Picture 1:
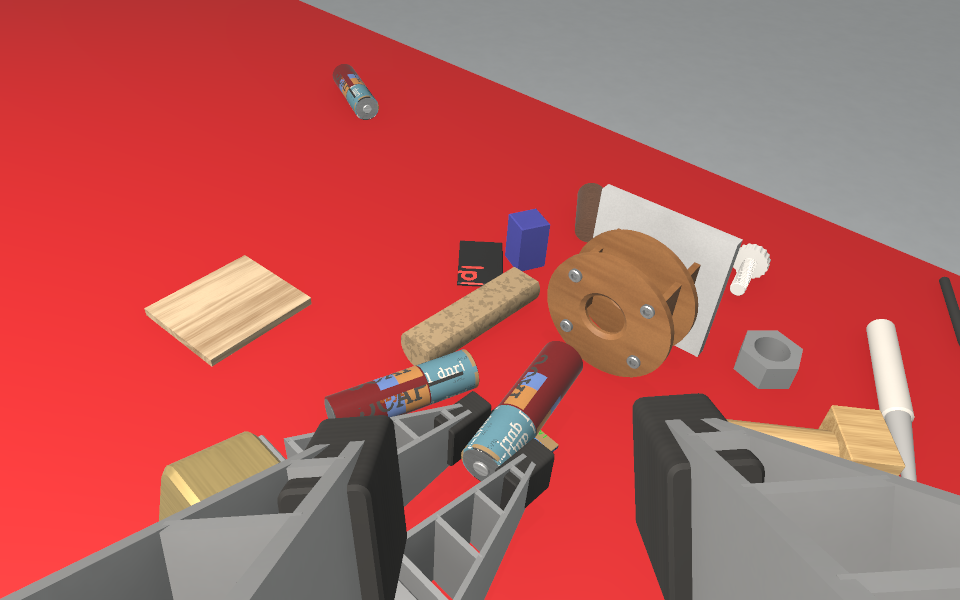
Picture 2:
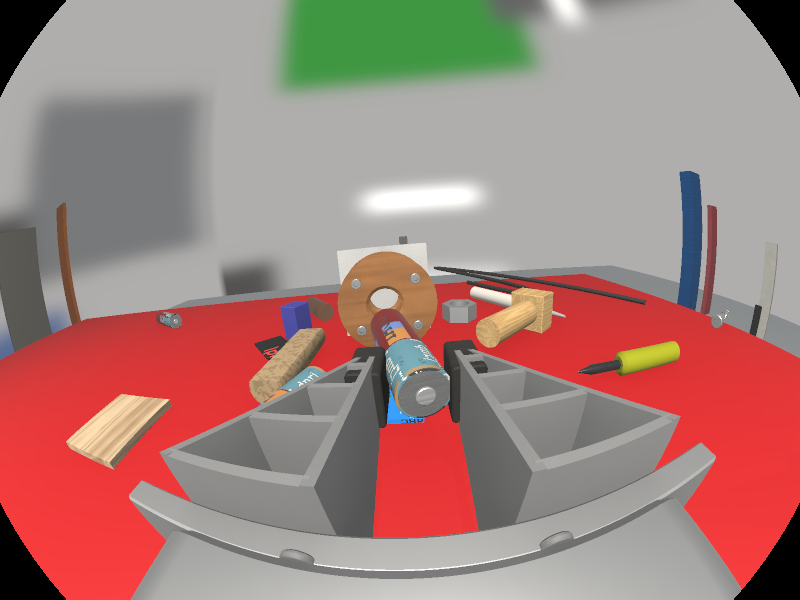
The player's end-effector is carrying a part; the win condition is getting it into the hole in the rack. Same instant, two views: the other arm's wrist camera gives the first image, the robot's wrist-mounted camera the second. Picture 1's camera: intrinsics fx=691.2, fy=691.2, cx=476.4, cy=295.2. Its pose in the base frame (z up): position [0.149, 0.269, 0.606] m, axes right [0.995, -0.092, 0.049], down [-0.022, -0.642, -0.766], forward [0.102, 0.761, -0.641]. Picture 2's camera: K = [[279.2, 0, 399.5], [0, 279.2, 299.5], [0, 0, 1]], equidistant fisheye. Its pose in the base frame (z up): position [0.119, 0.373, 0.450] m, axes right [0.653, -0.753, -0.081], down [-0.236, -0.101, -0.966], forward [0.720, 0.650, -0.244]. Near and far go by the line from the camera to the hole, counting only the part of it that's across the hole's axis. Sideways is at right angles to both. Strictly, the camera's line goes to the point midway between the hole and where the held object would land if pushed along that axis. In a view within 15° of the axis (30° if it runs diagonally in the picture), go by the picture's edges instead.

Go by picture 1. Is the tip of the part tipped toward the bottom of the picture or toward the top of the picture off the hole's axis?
Up

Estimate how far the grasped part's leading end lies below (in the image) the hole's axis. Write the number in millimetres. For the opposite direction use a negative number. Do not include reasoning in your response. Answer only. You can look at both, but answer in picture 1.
1.2

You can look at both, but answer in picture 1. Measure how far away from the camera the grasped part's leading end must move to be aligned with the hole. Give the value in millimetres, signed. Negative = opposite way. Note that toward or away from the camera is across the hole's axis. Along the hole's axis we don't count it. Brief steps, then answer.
Picture 1: tip at (563, 358), hole at (602, 316)
Picture 2: tip at (388, 325), hole at (385, 305)
Let g be the gap along the axis, d the offset away from picture 1's camera, and s the offset downward in picture 1
s ≈ 1.2 mm
In picture 1 it looks 23.6 mm out along the axis: 0.71 g + 0.7 d = 23.6
In picture 2 it looks 10.5 mm out along the axis: 0.26 g + 0.87 d + 0.43 s = 10.5
Solving: g = 31.1 mm, d = 2.2 mm
So: -2.2

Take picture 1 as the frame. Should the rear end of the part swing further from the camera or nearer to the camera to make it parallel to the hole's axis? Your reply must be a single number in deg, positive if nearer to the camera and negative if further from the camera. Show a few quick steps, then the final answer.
If it were straight, the part would be seen about 50° from end-on
It's seen about 48° from end-on
Its rear end leans 50 - 48 = 2° nearer to the camera, so its tip points further from the camera
So: -2
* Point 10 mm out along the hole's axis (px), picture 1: (590, 328)
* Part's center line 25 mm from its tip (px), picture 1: (535, 396)
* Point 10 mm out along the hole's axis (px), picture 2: (386, 309)
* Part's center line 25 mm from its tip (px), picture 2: (398, 344)
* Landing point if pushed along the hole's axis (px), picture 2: (385, 309)
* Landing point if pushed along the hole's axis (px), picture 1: (601, 321)
